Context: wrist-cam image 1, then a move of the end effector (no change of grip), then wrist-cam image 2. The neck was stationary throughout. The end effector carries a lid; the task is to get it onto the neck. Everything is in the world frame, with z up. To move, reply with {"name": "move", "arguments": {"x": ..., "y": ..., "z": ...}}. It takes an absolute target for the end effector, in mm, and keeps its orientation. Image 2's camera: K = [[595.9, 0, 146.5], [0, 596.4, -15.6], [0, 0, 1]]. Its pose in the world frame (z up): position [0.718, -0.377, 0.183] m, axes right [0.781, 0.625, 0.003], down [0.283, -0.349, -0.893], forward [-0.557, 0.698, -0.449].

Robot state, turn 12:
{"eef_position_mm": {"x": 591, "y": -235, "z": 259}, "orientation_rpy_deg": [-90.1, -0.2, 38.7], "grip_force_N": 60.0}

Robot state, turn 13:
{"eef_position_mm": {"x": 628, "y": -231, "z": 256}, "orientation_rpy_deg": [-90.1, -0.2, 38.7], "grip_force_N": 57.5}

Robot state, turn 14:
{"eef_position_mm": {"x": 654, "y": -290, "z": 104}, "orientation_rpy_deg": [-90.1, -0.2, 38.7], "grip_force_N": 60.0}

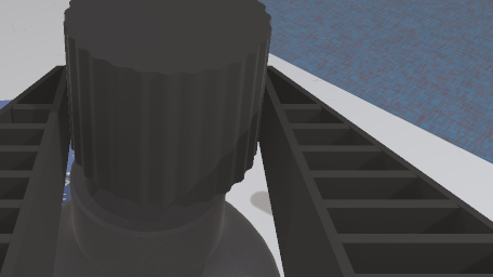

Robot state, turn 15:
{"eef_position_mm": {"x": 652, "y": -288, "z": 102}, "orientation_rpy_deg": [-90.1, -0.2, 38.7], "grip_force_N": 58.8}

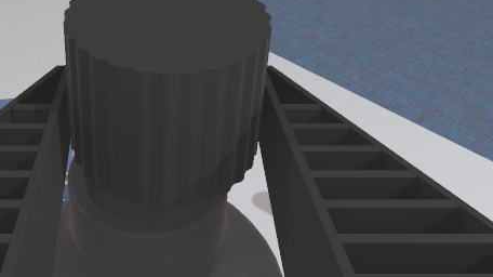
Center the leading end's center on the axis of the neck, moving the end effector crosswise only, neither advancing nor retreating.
{"name": "move", "arguments": {"x": 649, "y": -290, "z": 102}}

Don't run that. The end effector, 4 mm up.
{"name": "move", "arguments": {"x": 652, "y": -288, "z": 106}}

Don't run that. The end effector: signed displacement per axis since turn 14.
{"x": -2, "y": 2, "z": -2}
